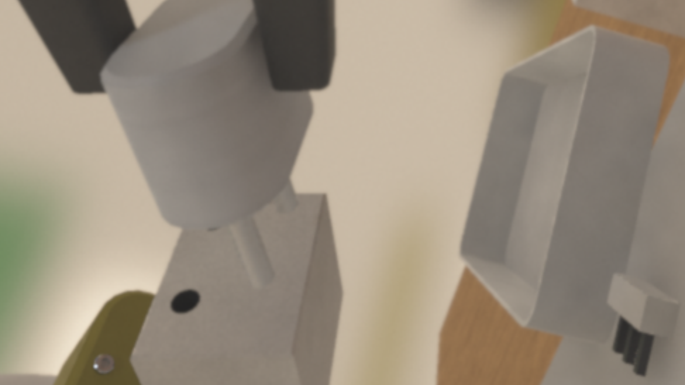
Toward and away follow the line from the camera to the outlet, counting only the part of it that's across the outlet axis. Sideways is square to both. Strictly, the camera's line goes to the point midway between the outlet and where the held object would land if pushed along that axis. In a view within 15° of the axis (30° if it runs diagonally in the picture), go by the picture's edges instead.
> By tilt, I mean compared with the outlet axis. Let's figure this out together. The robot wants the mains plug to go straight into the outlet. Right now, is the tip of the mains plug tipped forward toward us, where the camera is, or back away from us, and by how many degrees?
Forward toward us, 11.5 degrees.
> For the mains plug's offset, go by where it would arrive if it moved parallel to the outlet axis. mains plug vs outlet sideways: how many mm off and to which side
13 mm, right
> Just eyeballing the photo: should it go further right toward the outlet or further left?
It should go further left.
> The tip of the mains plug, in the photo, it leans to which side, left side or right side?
right
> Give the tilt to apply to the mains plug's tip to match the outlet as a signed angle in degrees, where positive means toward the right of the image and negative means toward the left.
-4.6°
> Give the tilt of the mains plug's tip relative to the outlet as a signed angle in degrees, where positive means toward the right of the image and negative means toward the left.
+4.6°
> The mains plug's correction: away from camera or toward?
Away from the camera.
